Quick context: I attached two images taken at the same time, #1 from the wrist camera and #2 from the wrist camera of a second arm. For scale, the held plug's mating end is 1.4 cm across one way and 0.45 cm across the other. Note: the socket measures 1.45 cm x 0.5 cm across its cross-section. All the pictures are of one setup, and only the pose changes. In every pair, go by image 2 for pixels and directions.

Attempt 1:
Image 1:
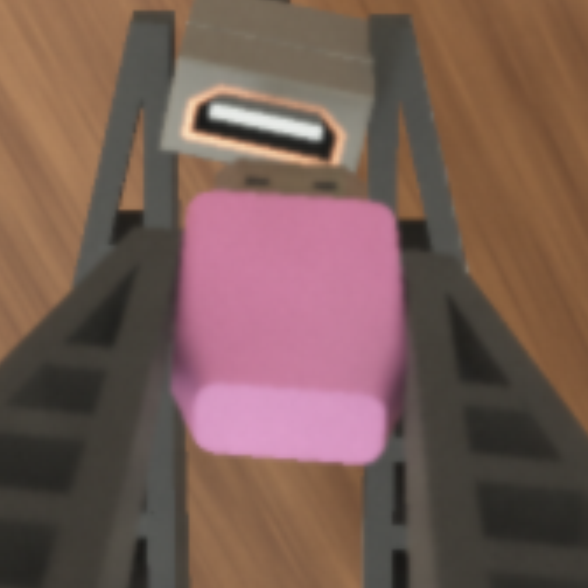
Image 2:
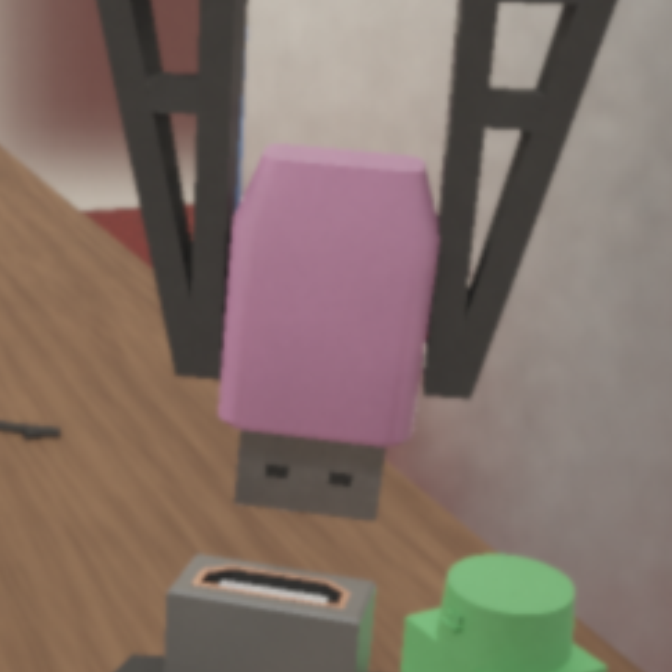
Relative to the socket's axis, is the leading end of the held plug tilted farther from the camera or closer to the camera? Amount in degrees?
7° farther
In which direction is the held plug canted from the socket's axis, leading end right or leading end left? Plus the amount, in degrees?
2° left
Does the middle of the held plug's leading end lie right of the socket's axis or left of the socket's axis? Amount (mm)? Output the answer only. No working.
3 mm right
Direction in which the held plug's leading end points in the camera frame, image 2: [-0.05, 0.91, 0.41]
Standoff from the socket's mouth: 10 mm

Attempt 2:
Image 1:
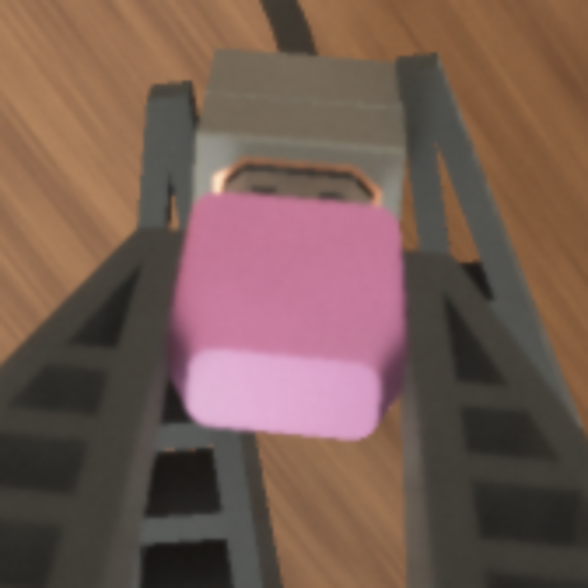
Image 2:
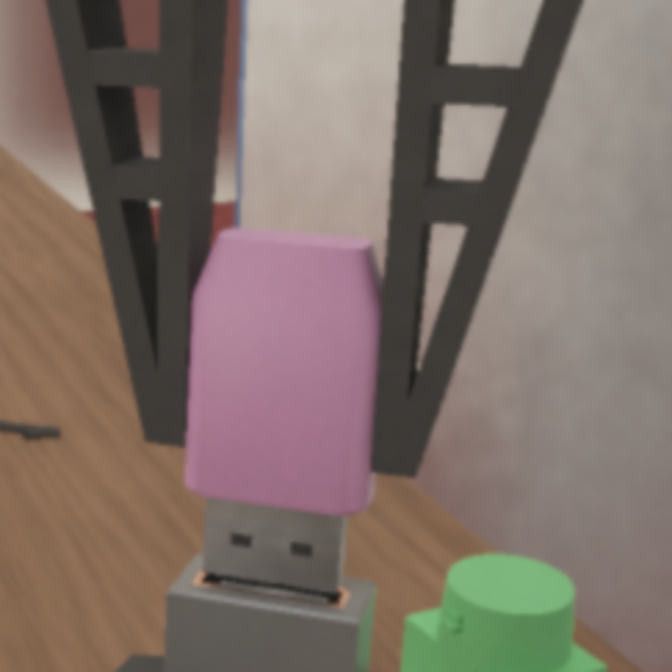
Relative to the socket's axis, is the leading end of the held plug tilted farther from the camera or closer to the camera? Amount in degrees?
0°
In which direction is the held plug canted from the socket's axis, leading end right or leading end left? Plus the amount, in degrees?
0°
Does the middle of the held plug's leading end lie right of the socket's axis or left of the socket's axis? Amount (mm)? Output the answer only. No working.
0 mm
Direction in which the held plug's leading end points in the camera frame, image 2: [-0.04, 0.96, 0.29]
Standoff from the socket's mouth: 1 mm

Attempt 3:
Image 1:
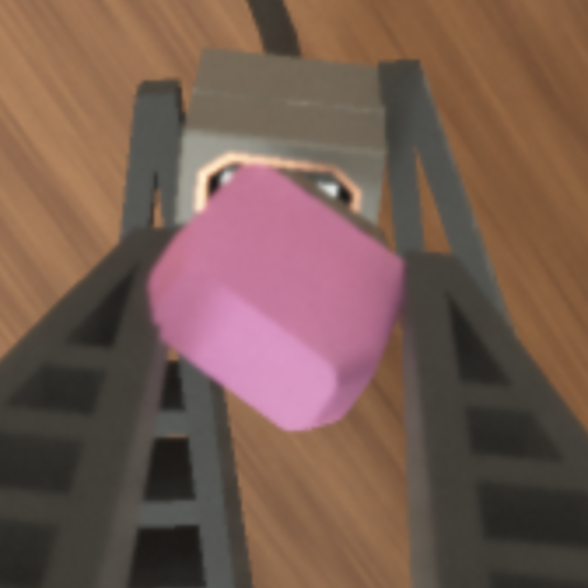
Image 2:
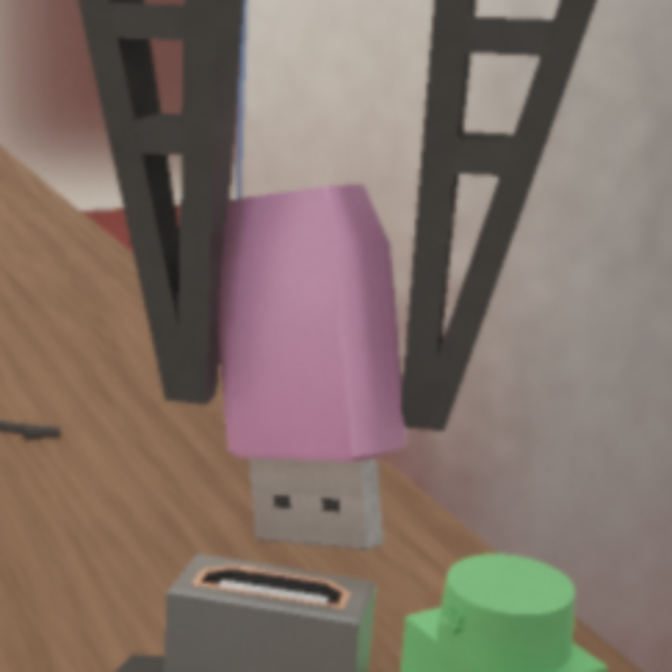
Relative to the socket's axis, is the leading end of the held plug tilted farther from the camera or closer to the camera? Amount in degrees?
10° closer
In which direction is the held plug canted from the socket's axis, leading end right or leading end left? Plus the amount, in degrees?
9° right
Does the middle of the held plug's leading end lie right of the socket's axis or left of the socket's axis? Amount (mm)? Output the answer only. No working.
5 mm right
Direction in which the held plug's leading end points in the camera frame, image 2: [0.10, 0.99, 0.11]
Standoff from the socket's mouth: 6 mm
